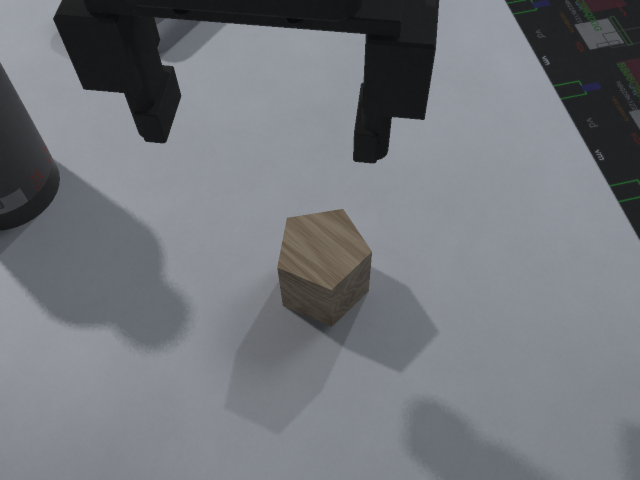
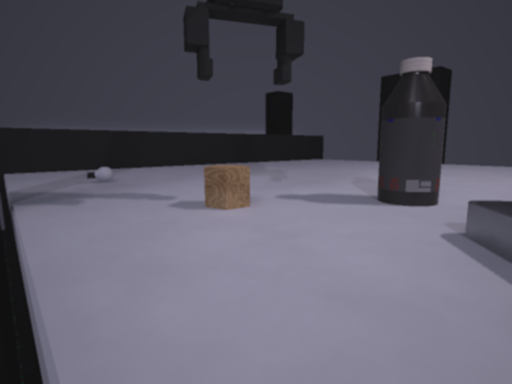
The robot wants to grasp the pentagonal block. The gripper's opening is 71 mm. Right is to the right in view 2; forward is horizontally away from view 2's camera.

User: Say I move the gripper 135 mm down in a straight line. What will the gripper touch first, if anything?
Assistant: The pentagonal block
